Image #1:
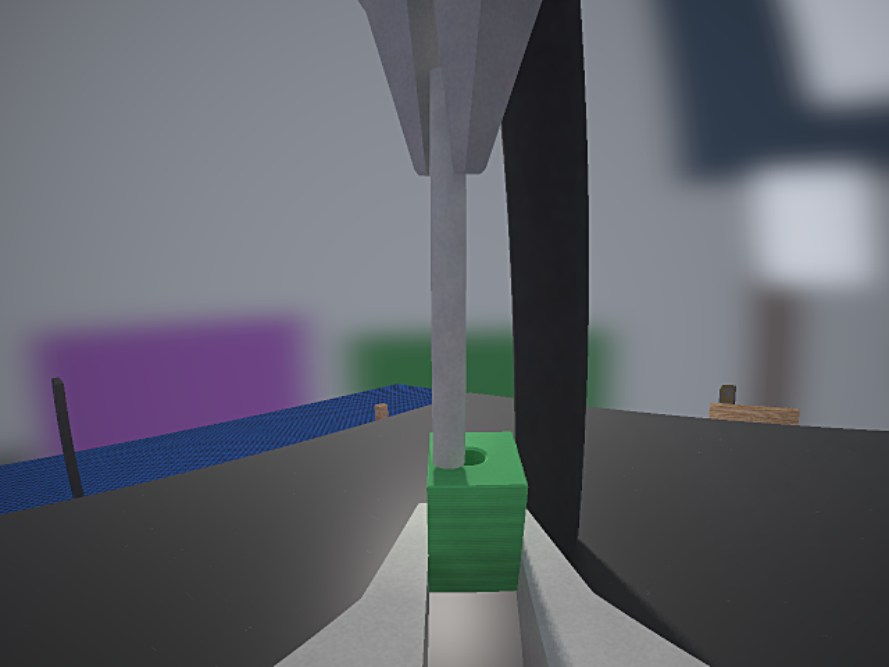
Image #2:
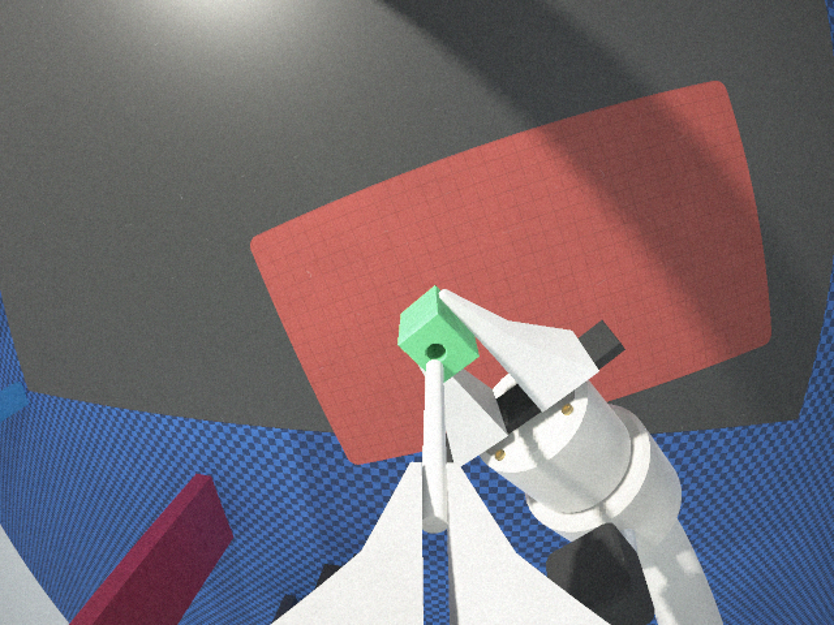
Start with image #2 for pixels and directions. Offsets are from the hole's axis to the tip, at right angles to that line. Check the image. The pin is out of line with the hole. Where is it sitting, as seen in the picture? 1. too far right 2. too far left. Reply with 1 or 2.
2
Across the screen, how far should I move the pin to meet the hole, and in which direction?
0.7 mm to the right
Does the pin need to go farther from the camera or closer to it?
Closer to the camera, by 5.1 mm.
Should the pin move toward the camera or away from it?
toward
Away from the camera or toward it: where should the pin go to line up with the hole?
Toward it
